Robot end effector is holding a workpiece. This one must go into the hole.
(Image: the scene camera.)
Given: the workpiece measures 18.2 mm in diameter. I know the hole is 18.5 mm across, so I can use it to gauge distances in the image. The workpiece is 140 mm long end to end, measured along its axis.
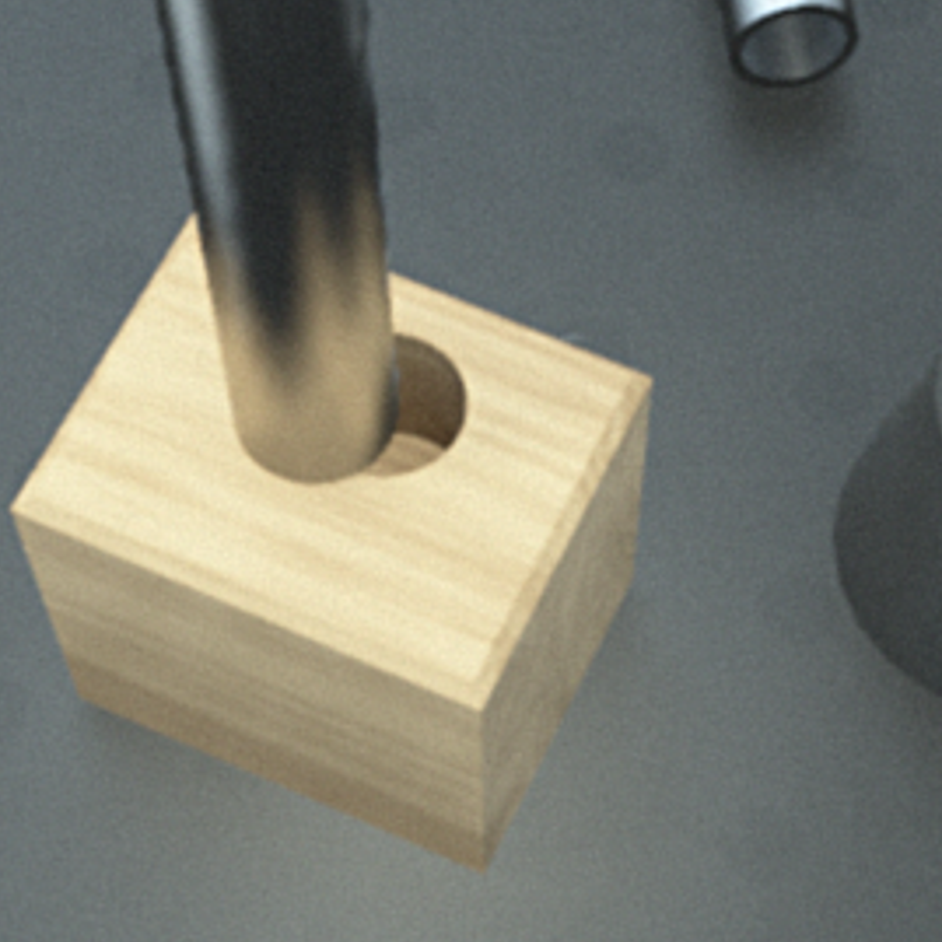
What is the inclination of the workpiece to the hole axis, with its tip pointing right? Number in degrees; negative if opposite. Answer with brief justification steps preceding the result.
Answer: Tip at [315, 411]
50 mm back along its center line: [279, 135]
If it were straight, that would be at [279, 135]
The difference has a component of 0.0 px right
At about 10.91 px/mm, that's 0.0 / 10.91 = 0.0 mm
Its rear end leans asin(0.0 / 50) = 0° that way
=> 0
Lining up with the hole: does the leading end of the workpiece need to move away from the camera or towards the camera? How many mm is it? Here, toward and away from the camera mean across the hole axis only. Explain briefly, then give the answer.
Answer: Tip at [315, 411], hole at [384, 403]
Gap along the axis ≈ 1.1 mm
Pushed straight in, it lands at [316, 416]
Its miss has a component of 5.9 px towards the camera
Scale that way ≈ 7.9 px/mm
Offset = 5.9 / 7.9 = 0.7 mm
=> 0.7 mm away
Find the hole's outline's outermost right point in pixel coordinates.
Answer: [467, 395]
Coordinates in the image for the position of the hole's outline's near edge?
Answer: [392, 476]
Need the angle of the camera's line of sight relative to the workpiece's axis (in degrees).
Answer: 31
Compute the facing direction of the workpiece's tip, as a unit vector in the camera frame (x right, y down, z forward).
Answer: [-0.01, 0.40, 0.91]
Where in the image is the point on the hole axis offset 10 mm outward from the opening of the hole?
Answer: [380, 355]
